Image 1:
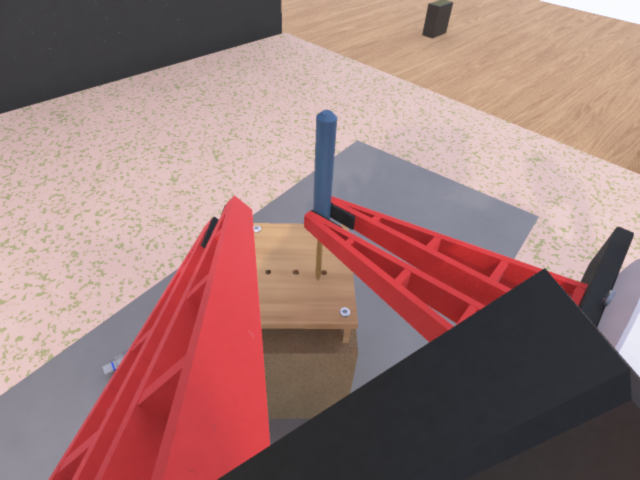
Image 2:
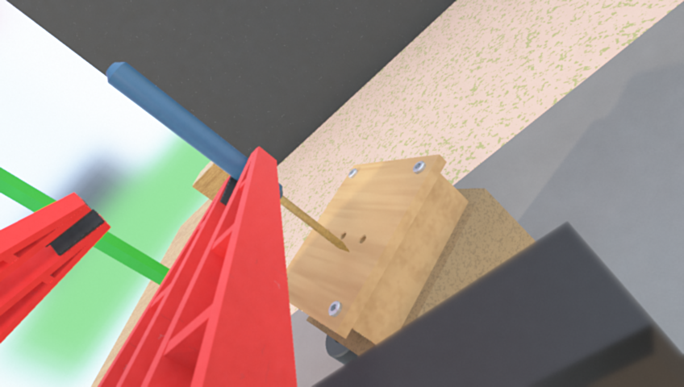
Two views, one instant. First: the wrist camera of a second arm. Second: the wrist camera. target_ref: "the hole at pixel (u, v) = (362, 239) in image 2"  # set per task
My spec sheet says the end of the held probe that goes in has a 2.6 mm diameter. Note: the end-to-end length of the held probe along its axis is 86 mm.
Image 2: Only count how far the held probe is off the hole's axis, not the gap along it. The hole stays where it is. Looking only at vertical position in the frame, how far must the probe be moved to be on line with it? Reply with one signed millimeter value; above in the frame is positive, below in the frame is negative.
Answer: +5.9 mm
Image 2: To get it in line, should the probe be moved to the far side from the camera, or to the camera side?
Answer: To the camera side, 1.6 mm.
